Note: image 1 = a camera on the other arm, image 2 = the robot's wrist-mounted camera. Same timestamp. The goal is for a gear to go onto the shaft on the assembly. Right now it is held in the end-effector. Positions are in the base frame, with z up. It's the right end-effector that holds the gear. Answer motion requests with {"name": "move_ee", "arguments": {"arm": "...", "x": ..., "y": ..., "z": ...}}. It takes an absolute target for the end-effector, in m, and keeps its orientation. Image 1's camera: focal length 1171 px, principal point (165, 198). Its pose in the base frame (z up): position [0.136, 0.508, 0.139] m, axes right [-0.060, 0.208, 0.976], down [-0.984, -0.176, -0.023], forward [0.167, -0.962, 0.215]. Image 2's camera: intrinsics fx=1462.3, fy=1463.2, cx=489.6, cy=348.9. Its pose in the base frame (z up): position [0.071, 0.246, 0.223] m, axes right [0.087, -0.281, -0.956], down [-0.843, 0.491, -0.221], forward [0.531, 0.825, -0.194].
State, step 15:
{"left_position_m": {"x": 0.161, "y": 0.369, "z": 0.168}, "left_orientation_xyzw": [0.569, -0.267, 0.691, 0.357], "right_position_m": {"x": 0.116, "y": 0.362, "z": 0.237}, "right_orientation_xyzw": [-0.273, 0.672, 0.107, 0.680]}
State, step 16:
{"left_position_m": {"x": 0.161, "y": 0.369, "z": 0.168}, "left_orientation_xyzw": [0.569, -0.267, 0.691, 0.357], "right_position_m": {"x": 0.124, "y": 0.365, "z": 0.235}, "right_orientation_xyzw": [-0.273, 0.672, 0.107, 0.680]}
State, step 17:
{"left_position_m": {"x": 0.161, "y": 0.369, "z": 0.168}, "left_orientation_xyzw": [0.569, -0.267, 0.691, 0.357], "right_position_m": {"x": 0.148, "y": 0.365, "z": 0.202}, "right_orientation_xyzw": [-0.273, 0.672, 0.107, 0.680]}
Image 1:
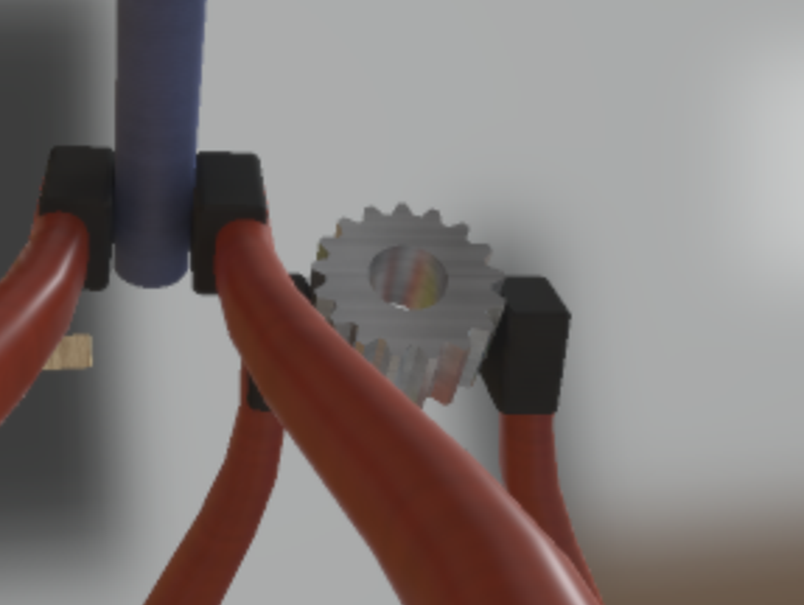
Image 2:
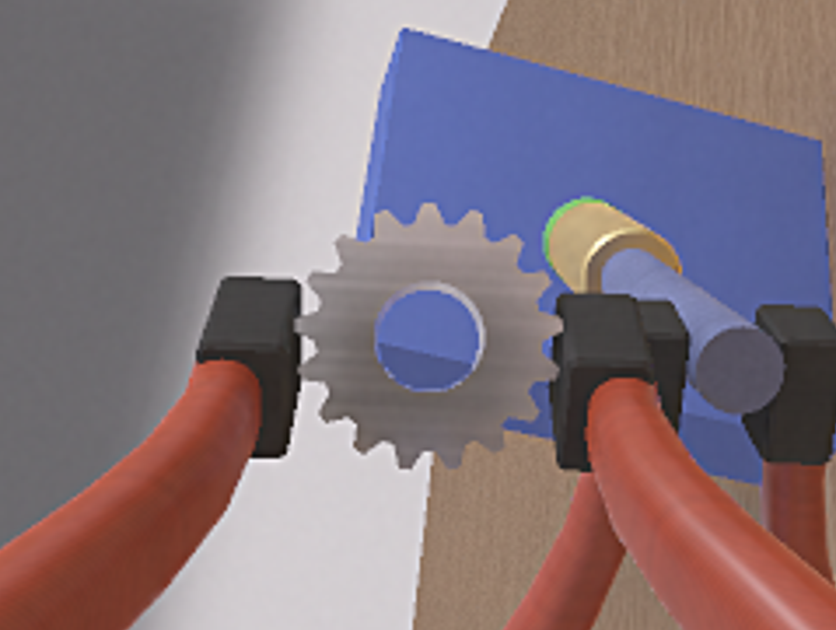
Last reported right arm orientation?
[-0.273, 0.672, 0.107, 0.680]

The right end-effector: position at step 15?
{"x": 0.116, "y": 0.362, "z": 0.237}

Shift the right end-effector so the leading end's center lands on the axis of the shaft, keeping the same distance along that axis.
{"name": "move_ee", "arguments": {"arm": "right", "x": 0.149, "y": 0.360, "z": 0.169}}
